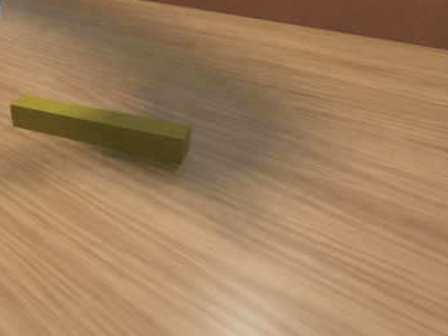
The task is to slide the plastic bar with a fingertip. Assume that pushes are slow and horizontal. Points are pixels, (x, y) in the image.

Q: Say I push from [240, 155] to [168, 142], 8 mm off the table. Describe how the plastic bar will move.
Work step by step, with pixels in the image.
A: In the image, it goes mostly left.
The center of mass is at [95, 126].
The push's line passes through the center of mass.
Pushing left, through the center of mass, slides it with almost no turn.
Answer: It slides along with almost no turn.
